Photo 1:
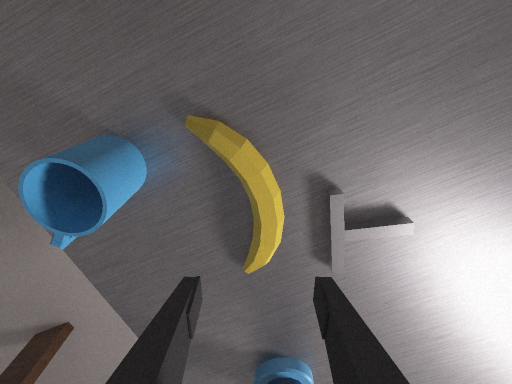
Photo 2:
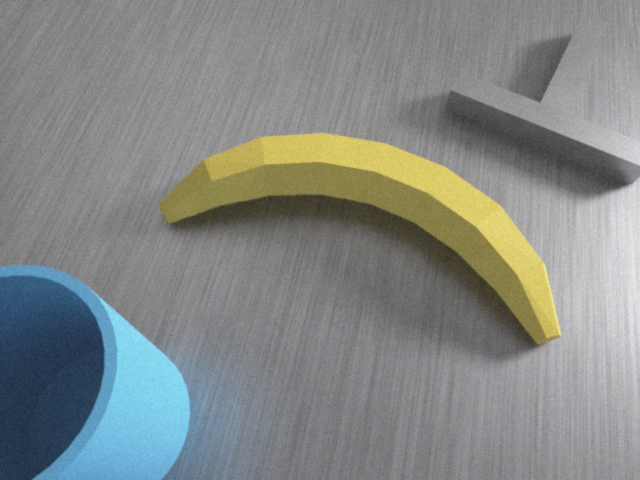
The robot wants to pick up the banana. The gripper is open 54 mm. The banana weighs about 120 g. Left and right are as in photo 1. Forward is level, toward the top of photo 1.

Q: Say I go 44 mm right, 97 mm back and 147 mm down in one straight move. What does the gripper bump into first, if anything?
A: Nothing
